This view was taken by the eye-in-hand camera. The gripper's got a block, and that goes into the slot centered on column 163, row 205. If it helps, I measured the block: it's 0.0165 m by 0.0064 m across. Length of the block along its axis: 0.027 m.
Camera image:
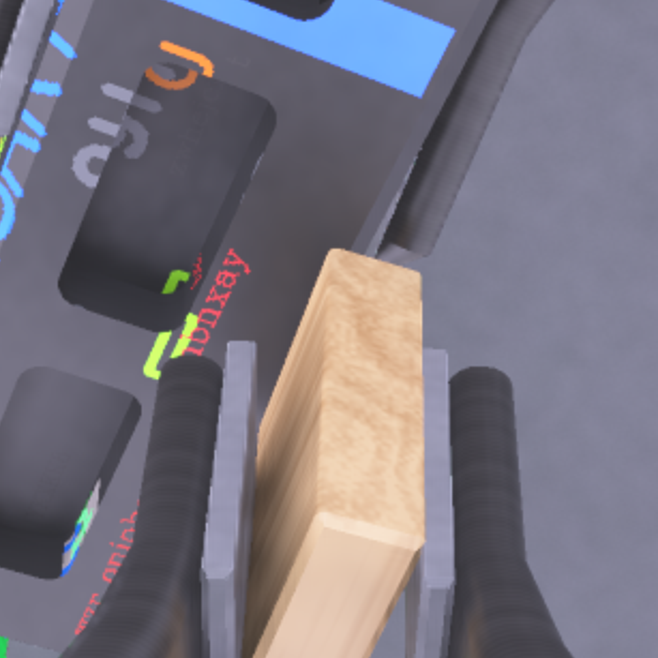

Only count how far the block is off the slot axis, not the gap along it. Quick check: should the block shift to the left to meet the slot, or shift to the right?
It should shift to the left.

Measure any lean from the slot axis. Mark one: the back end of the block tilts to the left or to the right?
left

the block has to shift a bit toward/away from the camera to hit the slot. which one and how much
toward, 11 mm

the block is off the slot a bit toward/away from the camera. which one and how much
away, 11 mm

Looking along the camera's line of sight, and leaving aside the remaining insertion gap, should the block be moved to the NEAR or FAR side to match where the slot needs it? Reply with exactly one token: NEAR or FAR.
NEAR

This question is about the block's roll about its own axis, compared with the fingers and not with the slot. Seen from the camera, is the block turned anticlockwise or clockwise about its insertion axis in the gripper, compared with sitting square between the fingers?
Clockwise

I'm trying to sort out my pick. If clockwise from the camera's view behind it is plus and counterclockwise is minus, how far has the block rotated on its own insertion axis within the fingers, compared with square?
17°

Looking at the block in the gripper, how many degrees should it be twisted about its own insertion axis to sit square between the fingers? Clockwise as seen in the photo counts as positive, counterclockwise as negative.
-17°

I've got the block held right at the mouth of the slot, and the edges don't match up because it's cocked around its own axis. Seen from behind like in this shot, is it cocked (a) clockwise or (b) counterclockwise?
b

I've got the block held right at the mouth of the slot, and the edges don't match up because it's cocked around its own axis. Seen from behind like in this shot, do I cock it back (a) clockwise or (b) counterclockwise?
a

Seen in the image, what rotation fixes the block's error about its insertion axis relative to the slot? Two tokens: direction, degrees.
clockwise 6
